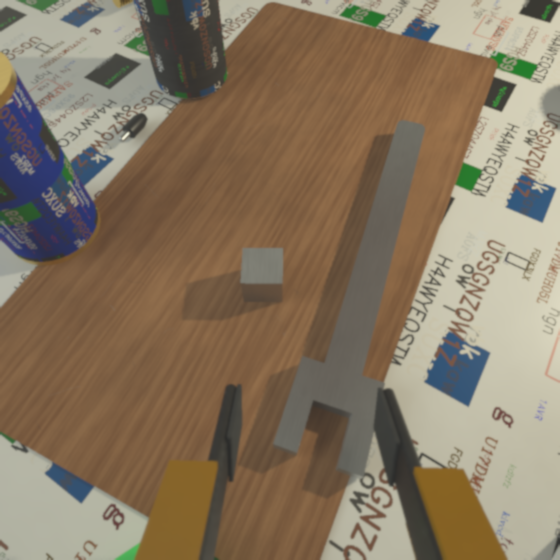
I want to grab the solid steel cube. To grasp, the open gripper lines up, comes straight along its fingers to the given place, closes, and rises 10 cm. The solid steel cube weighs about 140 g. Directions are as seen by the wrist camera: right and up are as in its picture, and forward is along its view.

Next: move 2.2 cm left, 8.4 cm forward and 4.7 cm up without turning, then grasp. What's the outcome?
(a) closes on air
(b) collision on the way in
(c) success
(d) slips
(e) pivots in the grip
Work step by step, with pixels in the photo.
Open fingertips: (218, 288) and (309, 290)
Their height above the table: 2.7 cm
Way in: clear.
Between the pads: nothing. They close 0.4 cm short of it.
Answer: a

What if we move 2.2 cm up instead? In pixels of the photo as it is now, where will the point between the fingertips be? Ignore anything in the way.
(308, 353)

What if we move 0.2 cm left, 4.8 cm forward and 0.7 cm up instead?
(298, 365)

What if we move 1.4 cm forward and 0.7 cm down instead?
(306, 412)

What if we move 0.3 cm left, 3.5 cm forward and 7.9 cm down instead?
(297, 542)

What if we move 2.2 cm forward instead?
(305, 392)

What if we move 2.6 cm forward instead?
(304, 390)

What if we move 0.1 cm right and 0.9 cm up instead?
(310, 383)
